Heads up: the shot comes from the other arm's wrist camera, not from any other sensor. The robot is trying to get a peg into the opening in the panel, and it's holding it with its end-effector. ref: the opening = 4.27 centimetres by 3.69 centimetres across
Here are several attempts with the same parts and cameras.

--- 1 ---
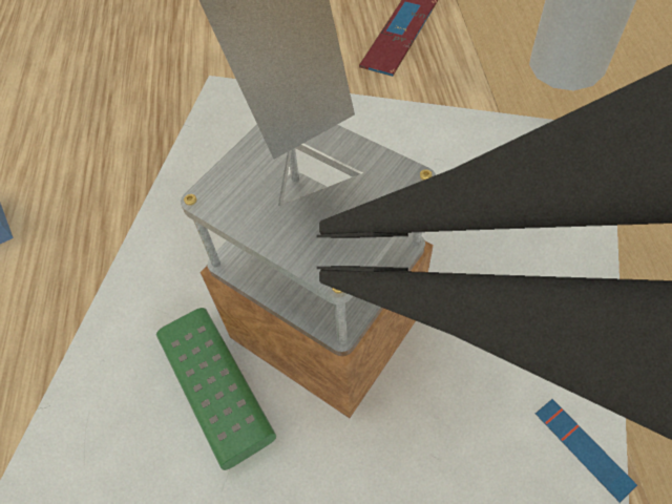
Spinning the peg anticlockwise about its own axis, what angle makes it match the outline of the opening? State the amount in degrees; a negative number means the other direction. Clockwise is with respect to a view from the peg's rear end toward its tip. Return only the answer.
-2
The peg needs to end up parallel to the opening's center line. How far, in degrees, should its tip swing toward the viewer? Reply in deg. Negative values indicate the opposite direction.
+6
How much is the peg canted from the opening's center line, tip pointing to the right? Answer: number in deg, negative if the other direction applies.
+9
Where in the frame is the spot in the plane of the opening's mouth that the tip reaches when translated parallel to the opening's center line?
x=308, y=167
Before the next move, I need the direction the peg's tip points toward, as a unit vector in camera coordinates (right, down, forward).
[0.17, 0.43, 0.89]
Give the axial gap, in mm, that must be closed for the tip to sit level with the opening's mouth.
31.2 mm

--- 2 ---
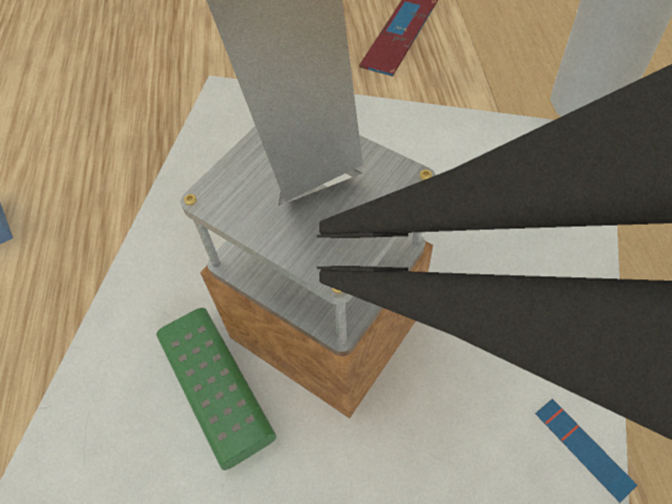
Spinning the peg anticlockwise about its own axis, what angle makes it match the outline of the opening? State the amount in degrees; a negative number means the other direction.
0
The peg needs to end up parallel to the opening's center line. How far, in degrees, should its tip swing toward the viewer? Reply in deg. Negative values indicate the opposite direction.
+8
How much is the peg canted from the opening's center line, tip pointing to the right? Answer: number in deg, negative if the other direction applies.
+5
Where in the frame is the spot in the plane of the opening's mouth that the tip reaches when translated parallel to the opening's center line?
x=315, y=174
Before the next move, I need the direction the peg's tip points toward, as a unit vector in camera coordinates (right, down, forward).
[0.11, 0.41, 0.90]
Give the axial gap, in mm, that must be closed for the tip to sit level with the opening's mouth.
6.2 mm

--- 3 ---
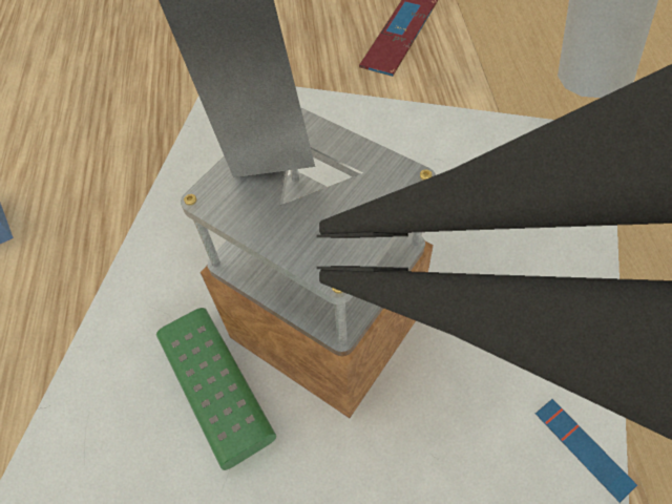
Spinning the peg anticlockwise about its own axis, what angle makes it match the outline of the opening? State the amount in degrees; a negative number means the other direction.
+23
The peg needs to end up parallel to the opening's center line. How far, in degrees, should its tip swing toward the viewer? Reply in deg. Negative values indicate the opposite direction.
-4
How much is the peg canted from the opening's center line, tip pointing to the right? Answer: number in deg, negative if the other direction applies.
+6
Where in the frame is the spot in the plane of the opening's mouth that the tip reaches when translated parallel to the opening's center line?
x=275, y=158
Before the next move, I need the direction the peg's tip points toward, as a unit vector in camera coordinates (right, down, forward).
[0.15, 0.58, 0.80]
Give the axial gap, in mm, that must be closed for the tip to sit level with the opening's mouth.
1.5 mm

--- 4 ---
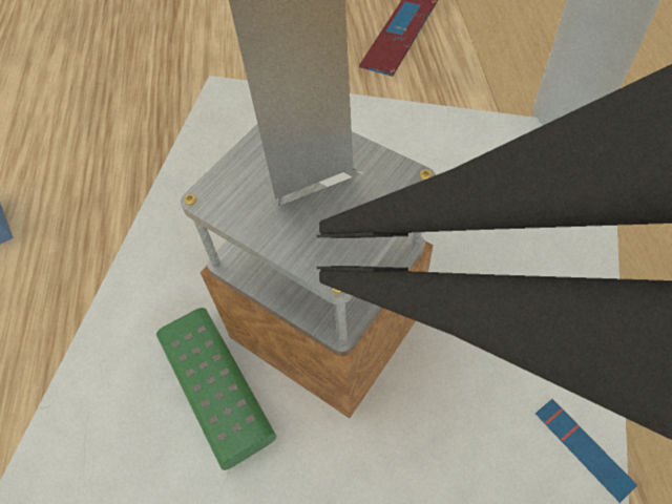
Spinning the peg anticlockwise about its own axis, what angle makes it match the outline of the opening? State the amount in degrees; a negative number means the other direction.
0
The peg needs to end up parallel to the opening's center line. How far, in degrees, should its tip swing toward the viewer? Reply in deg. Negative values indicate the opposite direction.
0
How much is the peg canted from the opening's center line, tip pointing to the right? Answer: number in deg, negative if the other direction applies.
+1
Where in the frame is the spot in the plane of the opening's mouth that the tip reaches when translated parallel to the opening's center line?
x=305, y=171
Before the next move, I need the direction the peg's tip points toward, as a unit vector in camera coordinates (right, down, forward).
[0.06, 0.55, 0.84]
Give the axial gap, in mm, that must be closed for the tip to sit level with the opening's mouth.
1.9 mm

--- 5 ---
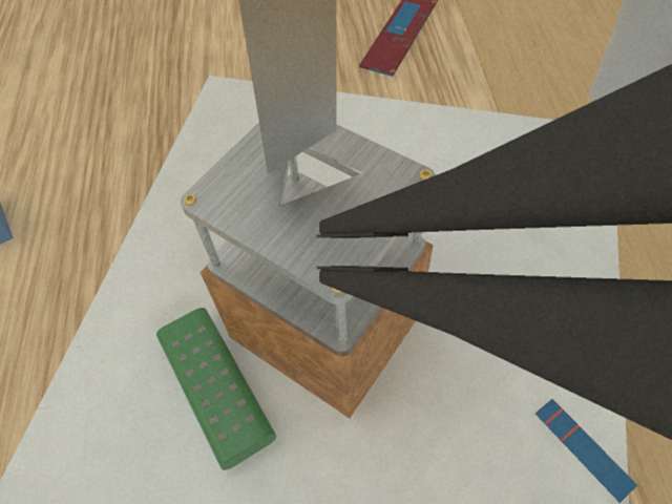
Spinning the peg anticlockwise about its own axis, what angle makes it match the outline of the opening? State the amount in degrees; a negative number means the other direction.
-15
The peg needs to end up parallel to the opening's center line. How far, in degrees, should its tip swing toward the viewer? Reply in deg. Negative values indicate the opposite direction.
+3
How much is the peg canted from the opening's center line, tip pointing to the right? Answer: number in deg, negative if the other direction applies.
-2
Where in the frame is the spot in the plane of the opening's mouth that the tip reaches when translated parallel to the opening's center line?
x=291, y=163
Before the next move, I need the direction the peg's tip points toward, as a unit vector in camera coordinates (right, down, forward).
[0.00, 0.51, 0.86]
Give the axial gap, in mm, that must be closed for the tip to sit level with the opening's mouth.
17.7 mm

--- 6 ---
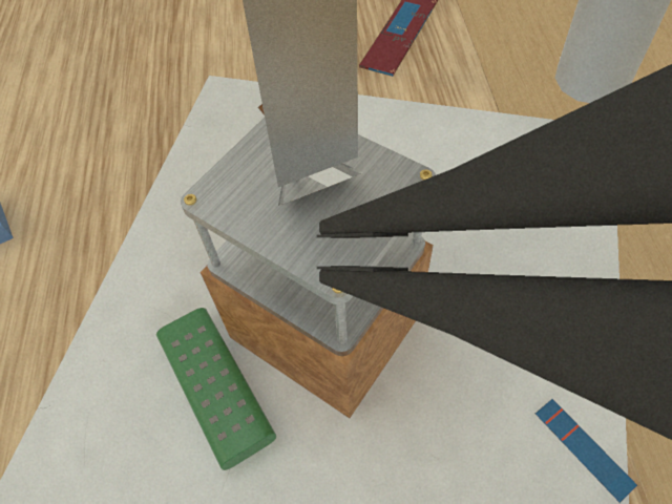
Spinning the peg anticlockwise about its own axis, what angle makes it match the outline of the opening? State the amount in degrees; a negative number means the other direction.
0
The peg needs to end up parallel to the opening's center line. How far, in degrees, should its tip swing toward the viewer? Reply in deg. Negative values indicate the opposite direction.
0
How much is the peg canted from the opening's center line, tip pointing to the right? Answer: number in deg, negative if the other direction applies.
0
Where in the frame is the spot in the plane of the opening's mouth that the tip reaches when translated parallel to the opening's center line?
x=310, y=171
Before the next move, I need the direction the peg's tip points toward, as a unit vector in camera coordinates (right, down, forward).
[0.04, 0.54, 0.84]
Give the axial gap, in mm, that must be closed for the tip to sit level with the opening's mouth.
10.3 mm

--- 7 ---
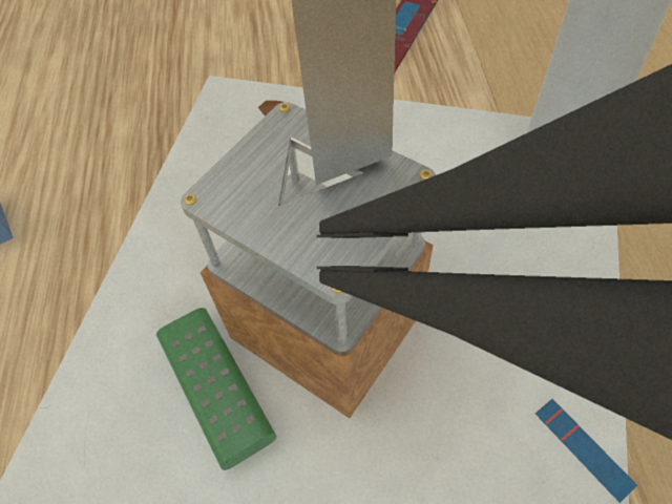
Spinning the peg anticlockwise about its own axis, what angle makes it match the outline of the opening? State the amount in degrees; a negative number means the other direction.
0
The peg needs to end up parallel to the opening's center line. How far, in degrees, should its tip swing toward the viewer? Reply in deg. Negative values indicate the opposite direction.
-3
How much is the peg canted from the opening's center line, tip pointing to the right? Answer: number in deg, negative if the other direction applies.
+1
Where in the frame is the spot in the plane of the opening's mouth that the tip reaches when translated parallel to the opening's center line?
x=344, y=159
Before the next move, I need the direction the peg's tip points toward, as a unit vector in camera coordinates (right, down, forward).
[0.06, 0.58, 0.81]
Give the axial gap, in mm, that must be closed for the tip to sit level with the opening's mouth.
2.4 mm

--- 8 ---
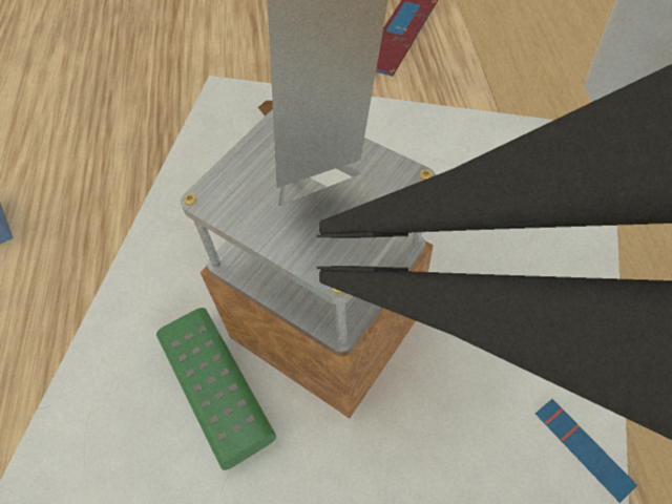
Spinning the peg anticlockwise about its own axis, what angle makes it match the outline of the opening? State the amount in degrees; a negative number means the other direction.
+1
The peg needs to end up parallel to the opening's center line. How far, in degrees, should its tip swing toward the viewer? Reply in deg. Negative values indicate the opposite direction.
+7
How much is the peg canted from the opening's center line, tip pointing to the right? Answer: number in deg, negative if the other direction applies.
-5
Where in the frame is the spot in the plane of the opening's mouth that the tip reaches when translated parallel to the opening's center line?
x=312, y=182
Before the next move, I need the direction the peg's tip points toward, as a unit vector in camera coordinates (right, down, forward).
[-0.06, 0.45, 0.89]
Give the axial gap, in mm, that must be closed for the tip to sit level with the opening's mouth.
19.4 mm
